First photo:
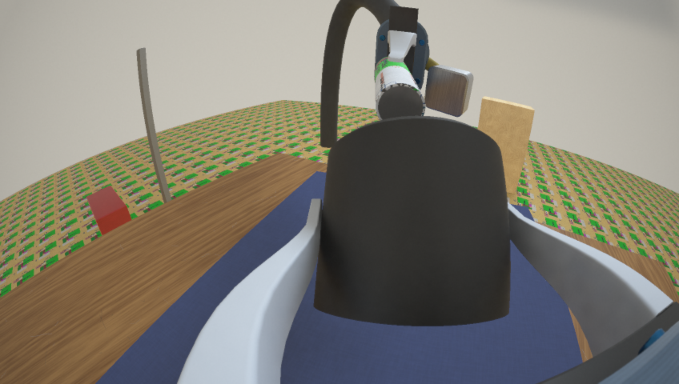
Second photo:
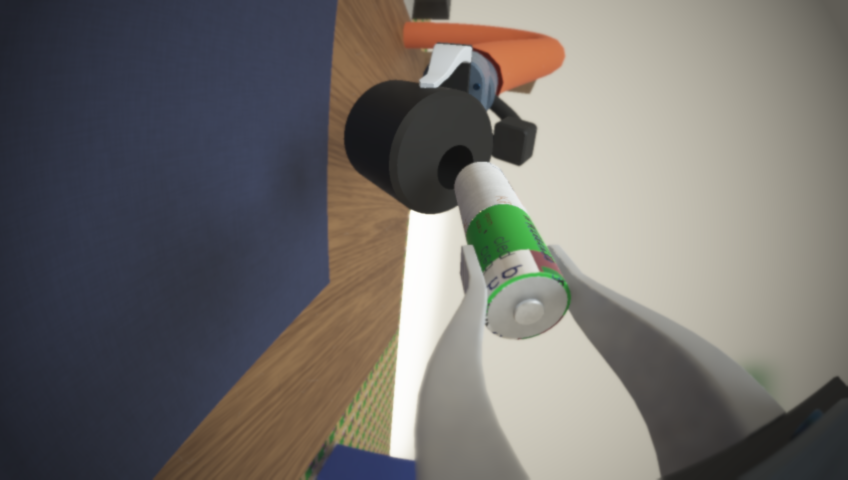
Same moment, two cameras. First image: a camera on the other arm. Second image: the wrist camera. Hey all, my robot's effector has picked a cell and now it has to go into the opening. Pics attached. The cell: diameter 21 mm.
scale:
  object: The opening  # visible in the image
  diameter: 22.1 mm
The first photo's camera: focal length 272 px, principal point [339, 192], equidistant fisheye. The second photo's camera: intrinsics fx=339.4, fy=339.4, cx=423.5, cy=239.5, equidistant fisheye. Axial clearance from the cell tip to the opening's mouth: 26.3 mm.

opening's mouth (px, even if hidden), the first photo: [398, 154]
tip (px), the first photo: [400, 107]
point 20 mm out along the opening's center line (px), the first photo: [398, 106]
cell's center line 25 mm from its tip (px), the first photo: [396, 90]
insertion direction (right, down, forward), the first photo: [-0.08, 0.95, -0.30]
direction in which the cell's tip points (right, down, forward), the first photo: [-0.12, 0.61, -0.78]
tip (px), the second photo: [480, 186]
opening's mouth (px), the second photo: [456, 167]
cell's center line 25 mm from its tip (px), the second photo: [492, 215]
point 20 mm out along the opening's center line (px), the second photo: [485, 181]
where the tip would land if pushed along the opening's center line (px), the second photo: [440, 166]
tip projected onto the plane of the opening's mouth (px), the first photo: [401, 165]
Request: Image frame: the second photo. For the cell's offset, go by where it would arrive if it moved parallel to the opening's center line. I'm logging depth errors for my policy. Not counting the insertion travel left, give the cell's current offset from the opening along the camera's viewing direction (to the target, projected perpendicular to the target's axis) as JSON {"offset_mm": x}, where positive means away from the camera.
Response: {"offset_mm": -9}
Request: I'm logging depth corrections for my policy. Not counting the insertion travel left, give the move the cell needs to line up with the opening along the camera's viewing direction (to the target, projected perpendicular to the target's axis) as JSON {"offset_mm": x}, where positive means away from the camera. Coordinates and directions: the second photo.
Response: {"offset_mm": 9}
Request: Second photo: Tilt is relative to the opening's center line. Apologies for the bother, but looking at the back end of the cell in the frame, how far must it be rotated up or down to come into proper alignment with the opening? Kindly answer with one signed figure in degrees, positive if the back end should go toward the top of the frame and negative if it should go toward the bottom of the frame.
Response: +16°
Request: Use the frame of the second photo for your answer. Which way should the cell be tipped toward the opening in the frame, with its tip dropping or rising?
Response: dropping
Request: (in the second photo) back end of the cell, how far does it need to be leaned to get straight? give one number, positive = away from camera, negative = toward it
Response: +31°
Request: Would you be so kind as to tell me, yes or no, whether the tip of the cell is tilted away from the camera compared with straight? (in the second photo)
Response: Yes
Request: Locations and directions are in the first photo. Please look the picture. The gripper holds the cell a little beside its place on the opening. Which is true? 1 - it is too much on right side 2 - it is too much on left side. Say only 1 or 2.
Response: 1
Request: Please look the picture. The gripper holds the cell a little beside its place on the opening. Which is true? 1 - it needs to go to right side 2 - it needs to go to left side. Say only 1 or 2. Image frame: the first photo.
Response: 2
